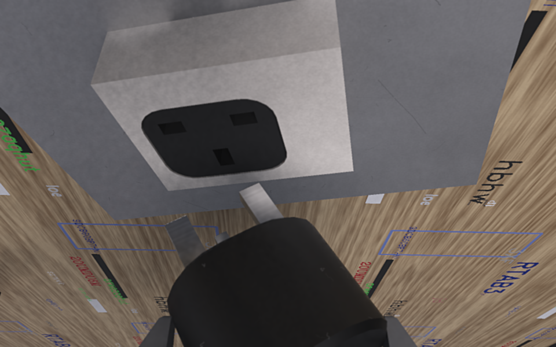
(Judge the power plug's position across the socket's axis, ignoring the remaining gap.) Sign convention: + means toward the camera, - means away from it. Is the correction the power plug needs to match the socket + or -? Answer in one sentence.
The correction is +.

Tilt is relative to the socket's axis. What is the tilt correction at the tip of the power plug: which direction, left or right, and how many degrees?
Right, 28°

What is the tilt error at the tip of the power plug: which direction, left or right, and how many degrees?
Left, 28°

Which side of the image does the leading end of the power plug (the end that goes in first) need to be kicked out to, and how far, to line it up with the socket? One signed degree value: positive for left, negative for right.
-28°

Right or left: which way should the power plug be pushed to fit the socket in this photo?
It should be pushed to the left.

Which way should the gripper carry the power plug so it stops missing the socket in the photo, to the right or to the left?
It should carry it to the left.

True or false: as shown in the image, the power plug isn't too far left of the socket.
True

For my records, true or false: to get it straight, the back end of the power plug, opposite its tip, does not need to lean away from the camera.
False

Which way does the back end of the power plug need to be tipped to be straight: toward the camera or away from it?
The back end needs to be tipped away from the camera.

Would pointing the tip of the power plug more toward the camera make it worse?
No

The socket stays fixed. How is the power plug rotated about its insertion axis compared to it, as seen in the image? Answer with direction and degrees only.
clockwise 11 degrees

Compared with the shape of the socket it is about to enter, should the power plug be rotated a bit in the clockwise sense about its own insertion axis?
No
